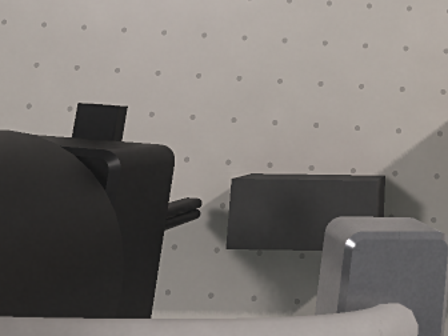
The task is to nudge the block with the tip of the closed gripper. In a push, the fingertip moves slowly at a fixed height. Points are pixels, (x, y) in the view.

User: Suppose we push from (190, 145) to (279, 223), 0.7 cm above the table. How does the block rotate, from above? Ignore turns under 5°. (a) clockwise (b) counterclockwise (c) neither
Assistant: b
